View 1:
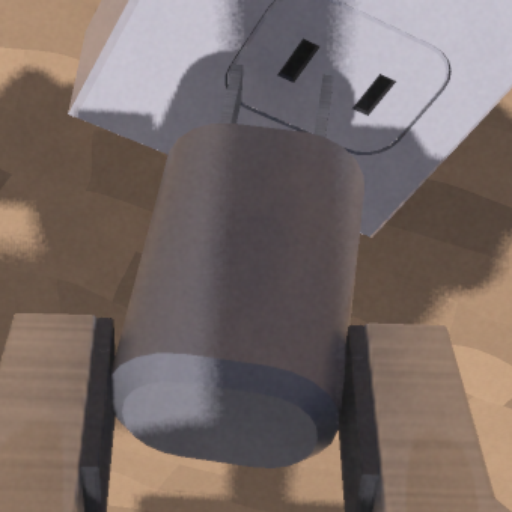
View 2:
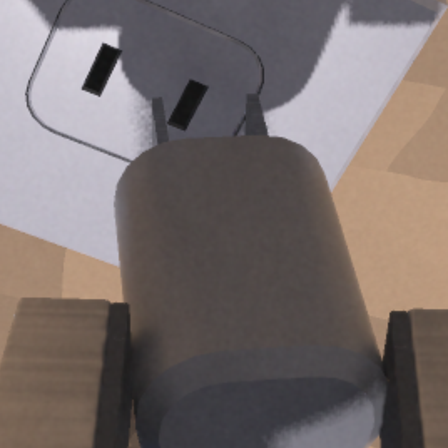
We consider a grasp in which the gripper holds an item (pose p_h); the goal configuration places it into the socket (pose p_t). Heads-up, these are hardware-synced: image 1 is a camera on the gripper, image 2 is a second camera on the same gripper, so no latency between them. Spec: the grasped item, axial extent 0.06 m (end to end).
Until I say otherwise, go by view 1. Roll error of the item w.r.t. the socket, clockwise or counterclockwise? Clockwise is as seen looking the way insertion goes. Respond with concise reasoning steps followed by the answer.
Across its tip, its midline runs from (232, 80) to (331, 92)
Matched to the socket, that would run from (237, 63) to (325, 108)
So it's rolled about 25° counterclockwise
Answer: counterclockwise
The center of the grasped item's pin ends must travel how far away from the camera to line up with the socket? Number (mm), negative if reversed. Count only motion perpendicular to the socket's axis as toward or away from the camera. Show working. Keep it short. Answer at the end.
View 1: tip at (281, 86), socket at (336, 78)
View 2: tip at (203, 114), socket at (145, 87)
Let g be the gap along the axis, d the offset away from view 1's camera, and s the offset to the right in view 1
s ≈ -7.8 mm
In view 1 it looks 1.1 mm out along the axis: 0.65 g + 0.76 d + 0.03 s = 1.1
In view 2 it looks 3.3 mm out along the axis: 0.48 g - 0.88 d + 0.08 s = 3.3
Solving: g = 4.4 mm, d = -2.0 mm
Answer: 2.0
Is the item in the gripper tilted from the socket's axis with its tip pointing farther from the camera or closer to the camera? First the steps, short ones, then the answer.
Tip at (281, 86)
50 mm back along its center line: (231, 358)
If it were straight, that would be at (264, 372)
The difference has a component of 10.9 px closer to the camera
At about 5.04 px/mm, that's 10.9 / 5.04 = 2.2 mm
Its back end leans asin(2.2 / 50) = 3° that way, so its tip points farther from the camera
Answer: farther
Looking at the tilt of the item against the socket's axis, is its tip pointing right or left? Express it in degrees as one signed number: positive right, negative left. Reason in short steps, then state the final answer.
Tip at (281, 86)
50 mm back along its center line: (231, 358)
If it were straight, that would be at (264, 372)
The difference has a component of 32.9 px left
At about 8.56 px/mm, that's 32.9 / 8.56 = 3.8 mm
Its back end leans asin(3.8 / 50) = 4° that way, so its tip points right
Answer: 4
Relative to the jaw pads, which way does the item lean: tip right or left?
right
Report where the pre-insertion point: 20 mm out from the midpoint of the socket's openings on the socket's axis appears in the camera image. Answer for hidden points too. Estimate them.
(334, 177)
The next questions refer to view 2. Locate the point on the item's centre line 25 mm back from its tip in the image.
(226, 225)
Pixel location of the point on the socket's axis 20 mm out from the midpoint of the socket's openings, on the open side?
(144, 166)
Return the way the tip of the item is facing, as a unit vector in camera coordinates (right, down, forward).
[-0.12, -0.67, 0.74]
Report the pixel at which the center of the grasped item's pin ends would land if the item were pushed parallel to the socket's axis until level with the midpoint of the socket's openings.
(203, 98)
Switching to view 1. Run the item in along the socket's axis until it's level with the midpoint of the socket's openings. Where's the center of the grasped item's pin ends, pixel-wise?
(283, 66)
